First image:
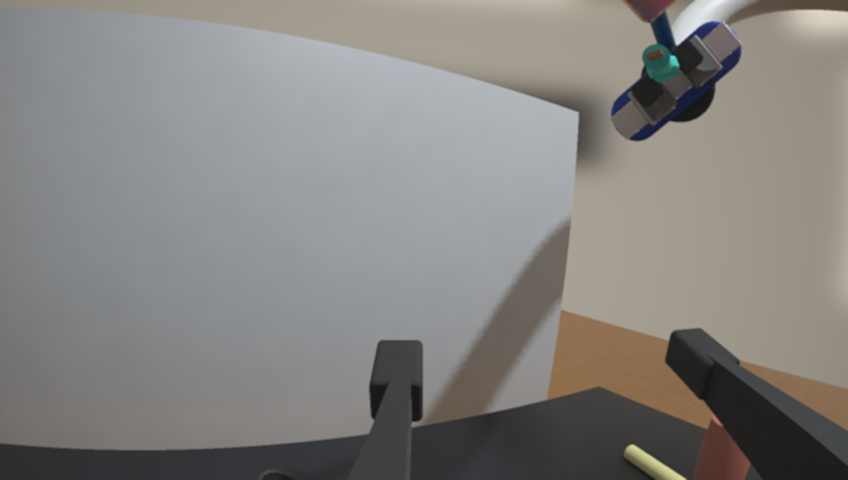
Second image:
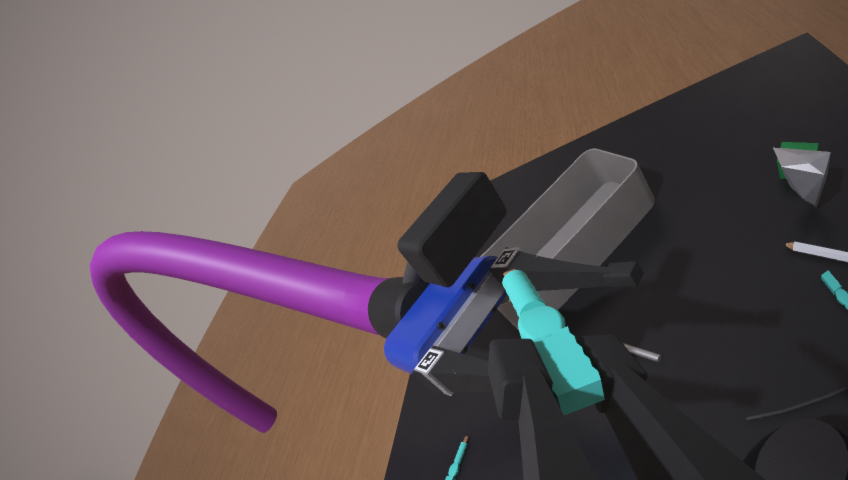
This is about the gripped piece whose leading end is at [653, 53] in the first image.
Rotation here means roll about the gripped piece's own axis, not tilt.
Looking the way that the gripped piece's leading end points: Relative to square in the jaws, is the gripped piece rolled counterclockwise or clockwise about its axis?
Counterclockwise
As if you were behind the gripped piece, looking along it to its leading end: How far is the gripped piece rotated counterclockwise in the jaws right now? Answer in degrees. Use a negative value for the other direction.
+20
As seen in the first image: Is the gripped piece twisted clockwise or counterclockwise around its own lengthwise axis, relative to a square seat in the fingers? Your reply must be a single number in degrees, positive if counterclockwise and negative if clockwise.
-20
